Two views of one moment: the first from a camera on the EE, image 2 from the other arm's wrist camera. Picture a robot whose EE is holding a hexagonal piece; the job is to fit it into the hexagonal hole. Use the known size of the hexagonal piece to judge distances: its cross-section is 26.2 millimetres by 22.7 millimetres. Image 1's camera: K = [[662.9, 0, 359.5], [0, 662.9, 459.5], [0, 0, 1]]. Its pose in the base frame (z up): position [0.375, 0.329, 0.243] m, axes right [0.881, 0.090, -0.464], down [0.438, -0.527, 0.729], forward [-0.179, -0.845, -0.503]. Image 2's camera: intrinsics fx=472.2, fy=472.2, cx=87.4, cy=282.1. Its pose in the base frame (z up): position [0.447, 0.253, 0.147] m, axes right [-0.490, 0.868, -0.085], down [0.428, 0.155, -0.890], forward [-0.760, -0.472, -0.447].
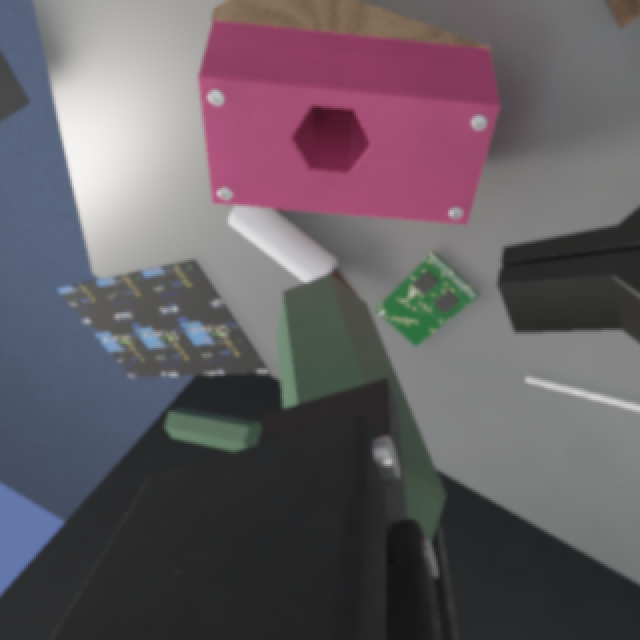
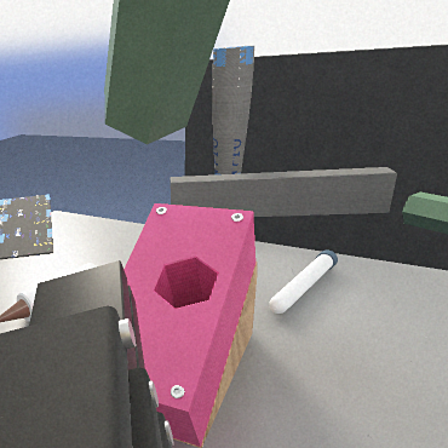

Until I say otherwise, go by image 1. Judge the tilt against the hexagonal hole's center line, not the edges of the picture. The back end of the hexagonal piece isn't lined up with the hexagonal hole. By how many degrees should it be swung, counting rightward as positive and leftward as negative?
-7°

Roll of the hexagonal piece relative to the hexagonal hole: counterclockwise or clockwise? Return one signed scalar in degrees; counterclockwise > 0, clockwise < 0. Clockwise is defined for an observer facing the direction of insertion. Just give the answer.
23

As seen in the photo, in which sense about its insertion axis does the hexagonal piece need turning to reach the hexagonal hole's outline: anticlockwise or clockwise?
clockwise

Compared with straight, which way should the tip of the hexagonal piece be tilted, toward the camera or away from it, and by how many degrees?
Toward the camera, 25°
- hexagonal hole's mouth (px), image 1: [331, 142]
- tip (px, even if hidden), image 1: [320, 318]
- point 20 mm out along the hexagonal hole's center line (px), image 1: [329, 178]
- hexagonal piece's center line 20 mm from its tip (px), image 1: [328, 348]
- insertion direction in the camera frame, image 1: [0.01, -0.85, 0.53]
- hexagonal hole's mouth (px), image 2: [185, 281]
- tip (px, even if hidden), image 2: [144, 110]
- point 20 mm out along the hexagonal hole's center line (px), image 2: [177, 250]
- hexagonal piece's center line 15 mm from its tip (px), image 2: [153, 67]
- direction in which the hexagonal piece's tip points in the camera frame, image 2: [-0.05, 0.38, 0.92]
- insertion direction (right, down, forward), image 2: [0.30, 0.60, 0.74]
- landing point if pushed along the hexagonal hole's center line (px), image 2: [185, 281]
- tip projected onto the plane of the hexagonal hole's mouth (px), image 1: [331, 141]
